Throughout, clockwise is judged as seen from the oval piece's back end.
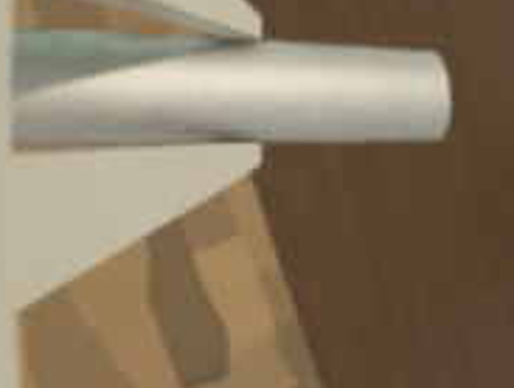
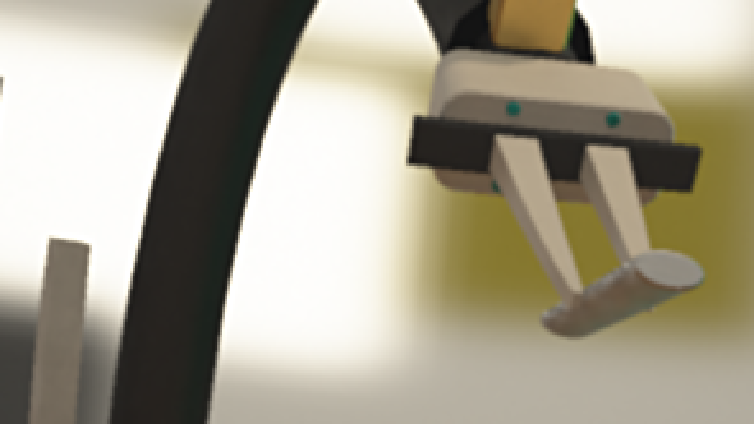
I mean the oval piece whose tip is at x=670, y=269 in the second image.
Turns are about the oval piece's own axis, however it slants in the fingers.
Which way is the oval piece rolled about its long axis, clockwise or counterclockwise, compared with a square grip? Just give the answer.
counterclockwise
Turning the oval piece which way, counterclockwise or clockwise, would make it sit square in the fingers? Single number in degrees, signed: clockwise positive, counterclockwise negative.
7
